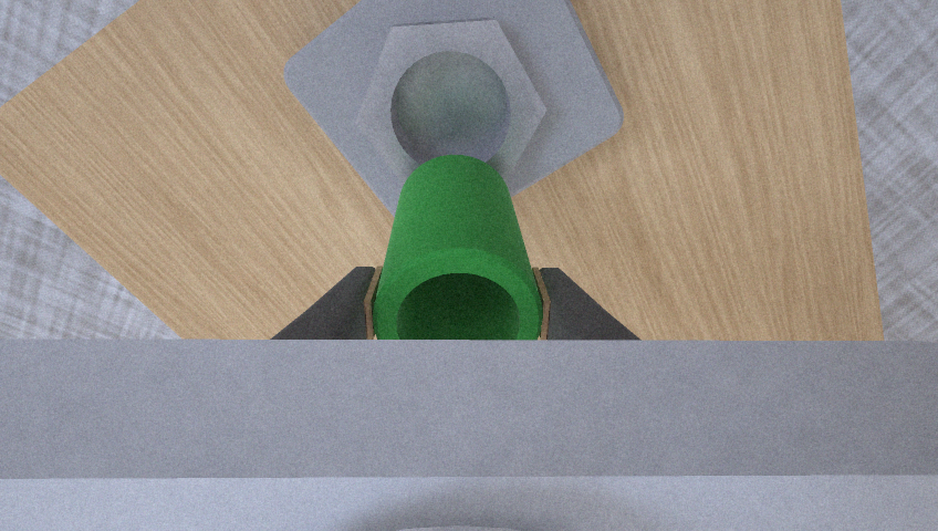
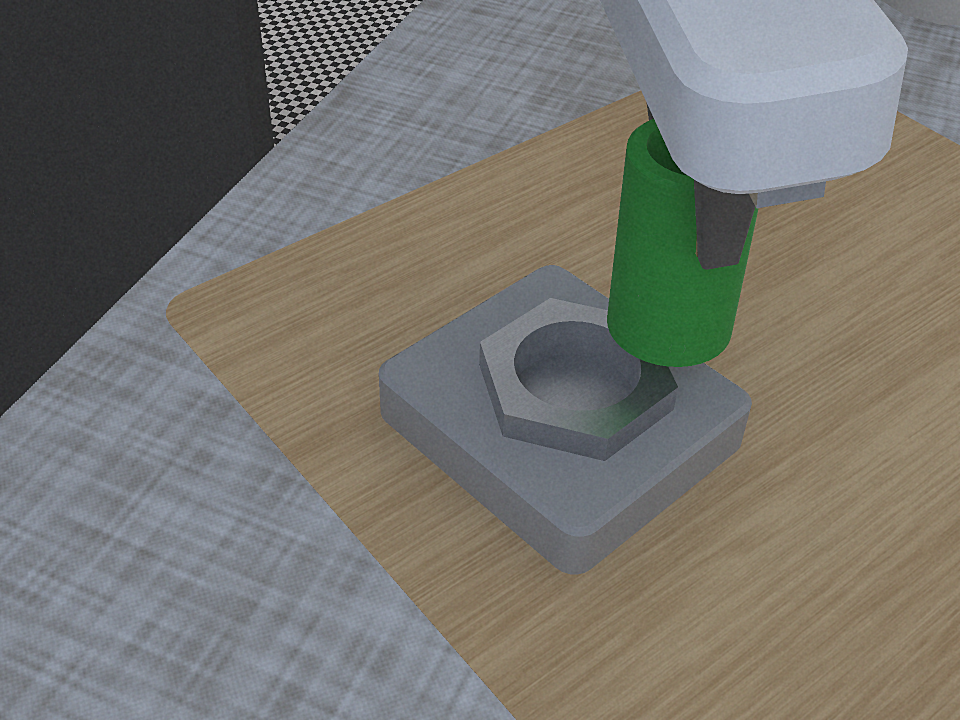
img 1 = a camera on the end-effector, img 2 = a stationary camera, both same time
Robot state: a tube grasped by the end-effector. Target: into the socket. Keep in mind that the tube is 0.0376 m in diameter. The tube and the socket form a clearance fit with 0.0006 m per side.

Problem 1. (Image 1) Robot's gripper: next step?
Move the tube 2.5 mm to the left and 27.6 mm toward the viewer. Then guide it straight in.
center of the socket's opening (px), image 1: x=450, y=116
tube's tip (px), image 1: x=455, y=209
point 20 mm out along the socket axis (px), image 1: x=449, y=133
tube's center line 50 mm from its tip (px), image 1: x=457, y=293
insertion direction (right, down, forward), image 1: [-0.02, -0.51, 0.86]
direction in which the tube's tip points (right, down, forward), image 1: [-0.04, -0.51, 0.86]
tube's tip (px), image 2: x=669, y=323
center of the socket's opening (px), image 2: x=577, y=364
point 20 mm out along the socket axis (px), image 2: x=583, y=315
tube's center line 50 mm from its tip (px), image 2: x=691, y=187
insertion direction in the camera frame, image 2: [-0.02, 0.72, 0.70]
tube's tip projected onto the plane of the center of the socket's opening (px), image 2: x=663, y=352
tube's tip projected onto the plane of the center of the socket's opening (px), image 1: x=455, y=195
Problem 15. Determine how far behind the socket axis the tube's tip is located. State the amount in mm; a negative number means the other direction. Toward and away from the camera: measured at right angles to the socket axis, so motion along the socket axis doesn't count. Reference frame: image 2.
10.6
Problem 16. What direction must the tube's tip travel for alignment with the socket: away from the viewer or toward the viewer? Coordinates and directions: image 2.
toward
